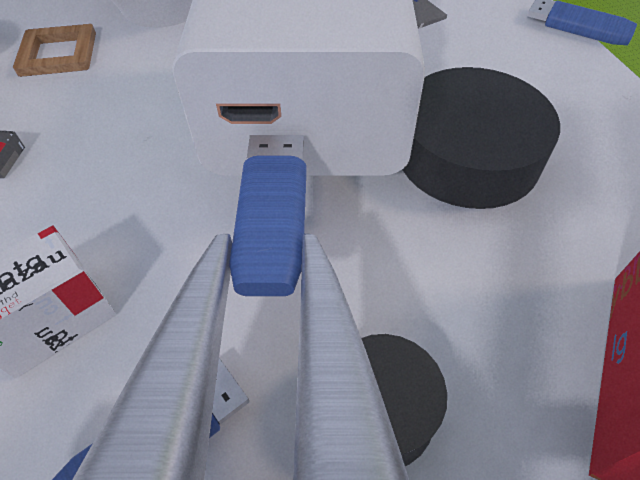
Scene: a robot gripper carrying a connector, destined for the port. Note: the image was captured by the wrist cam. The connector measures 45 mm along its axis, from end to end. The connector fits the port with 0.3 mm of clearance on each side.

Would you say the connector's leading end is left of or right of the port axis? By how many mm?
right, 7.8 mm
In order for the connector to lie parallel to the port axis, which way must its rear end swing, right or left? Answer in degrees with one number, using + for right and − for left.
0
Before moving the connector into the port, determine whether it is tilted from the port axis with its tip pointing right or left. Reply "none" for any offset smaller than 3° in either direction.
none
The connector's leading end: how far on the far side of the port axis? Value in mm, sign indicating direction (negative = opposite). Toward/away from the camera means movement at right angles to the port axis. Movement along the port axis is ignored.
6.4
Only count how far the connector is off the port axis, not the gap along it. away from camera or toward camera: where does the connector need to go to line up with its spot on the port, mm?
toward camera, 6.4 mm
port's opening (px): [249, 113]
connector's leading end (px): [277, 140]
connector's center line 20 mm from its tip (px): [272, 198]
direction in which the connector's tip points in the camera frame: [0.00, -0.81, 0.59]
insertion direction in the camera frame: [0.00, -0.81, 0.59]
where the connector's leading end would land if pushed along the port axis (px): [277, 136]
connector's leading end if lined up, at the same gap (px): [249, 117]
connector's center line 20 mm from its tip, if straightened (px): [272, 198]
